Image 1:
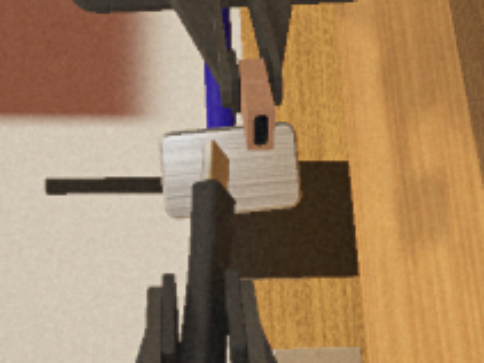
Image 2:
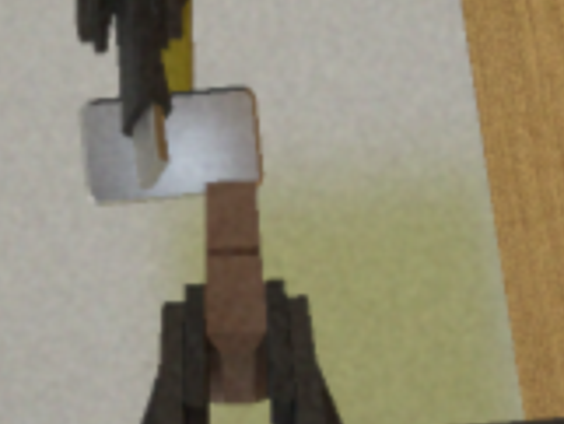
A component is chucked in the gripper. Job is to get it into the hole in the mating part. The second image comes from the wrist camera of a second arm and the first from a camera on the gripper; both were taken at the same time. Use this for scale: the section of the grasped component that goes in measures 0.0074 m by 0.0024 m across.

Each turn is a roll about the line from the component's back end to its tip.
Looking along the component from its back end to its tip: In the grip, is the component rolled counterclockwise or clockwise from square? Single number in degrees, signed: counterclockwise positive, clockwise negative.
28
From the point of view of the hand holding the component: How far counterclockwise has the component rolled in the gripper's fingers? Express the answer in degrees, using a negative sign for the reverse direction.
28
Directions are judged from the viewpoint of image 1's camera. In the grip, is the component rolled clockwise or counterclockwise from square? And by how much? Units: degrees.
counterclockwise, 28°
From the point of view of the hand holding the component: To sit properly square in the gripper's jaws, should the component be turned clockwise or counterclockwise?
clockwise
